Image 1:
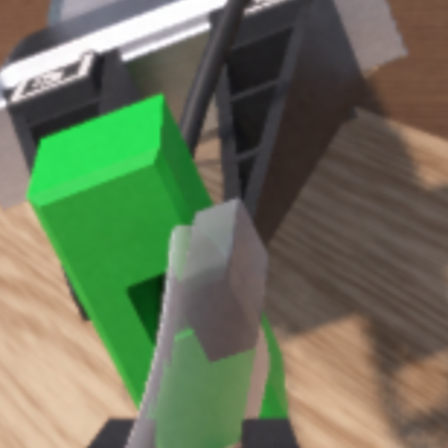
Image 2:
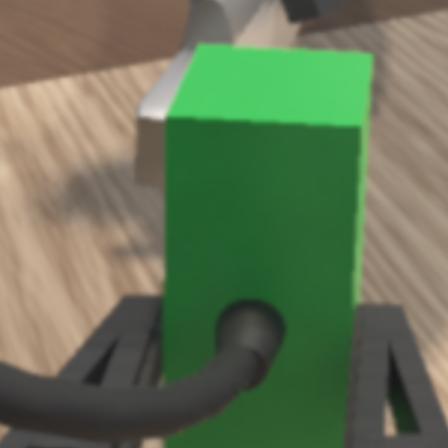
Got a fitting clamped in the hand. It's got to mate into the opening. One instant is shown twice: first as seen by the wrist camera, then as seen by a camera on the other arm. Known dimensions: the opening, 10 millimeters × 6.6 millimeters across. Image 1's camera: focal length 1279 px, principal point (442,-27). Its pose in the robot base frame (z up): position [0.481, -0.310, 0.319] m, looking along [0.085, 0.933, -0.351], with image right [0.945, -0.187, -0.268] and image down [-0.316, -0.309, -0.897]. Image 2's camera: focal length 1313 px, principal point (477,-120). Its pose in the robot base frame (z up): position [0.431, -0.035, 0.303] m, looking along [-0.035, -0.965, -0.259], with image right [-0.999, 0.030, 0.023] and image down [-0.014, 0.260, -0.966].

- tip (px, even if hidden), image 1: (232,230)
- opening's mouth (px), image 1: (163,309)
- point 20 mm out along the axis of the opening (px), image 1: (159,404)
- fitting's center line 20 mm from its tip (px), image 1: (218,322)
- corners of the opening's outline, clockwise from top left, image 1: (124,288), (172,269), (202,329), (154,348)
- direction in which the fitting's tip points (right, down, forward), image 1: [-0.07, -0.34, 0.94]
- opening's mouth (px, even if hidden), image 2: (275,229)
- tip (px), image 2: (159,153)
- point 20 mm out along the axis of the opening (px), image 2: (296,144)
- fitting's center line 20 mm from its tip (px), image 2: (213,77)
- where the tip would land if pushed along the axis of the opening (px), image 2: (157,157)
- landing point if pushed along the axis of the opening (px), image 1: (232,226)

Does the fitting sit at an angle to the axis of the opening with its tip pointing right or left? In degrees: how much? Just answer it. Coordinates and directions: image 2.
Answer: left, 6°

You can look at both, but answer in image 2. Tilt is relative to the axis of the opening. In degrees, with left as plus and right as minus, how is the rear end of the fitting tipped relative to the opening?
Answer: -6°

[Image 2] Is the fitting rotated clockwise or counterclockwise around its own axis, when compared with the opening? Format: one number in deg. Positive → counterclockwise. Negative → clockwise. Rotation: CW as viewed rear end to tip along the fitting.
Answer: 2

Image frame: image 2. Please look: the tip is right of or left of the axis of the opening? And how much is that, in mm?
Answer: left, 14 mm

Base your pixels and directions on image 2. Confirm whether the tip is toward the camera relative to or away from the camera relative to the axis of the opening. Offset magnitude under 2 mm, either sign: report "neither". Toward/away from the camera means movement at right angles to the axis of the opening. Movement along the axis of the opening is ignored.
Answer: toward

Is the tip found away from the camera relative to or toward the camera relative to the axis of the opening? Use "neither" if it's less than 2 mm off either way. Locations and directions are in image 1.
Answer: toward

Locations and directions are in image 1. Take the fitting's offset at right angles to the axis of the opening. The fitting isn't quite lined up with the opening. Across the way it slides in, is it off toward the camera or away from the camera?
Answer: toward
